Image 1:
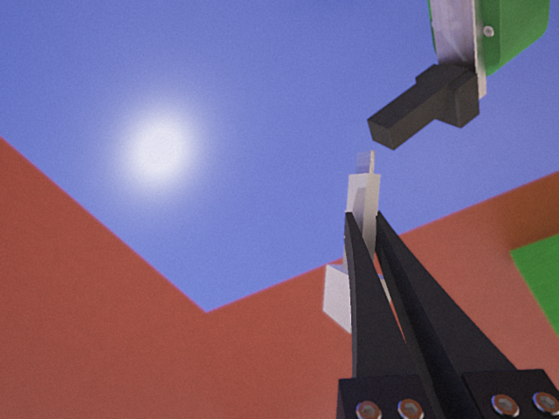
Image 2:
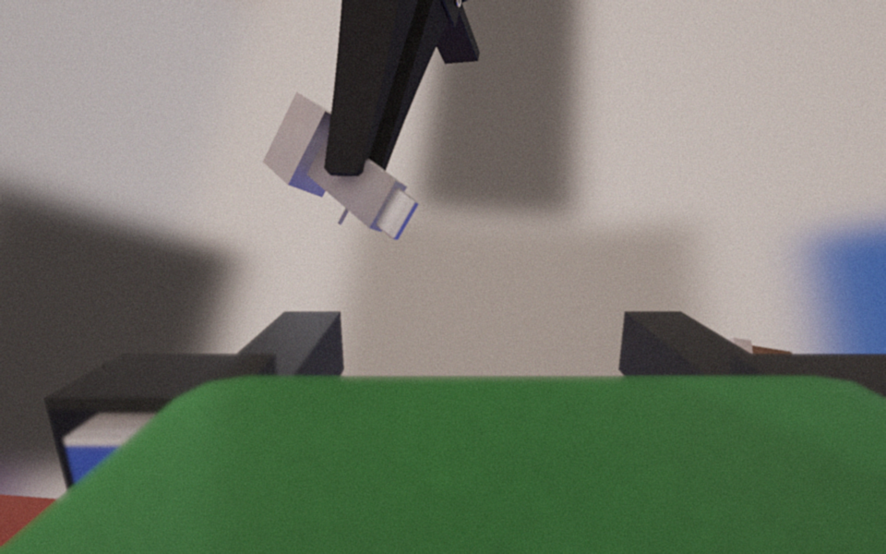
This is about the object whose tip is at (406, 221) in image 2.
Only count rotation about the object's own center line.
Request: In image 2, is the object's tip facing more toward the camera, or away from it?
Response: toward
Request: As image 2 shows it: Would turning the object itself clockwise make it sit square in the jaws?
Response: yes
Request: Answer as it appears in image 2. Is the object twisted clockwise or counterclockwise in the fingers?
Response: counterclockwise
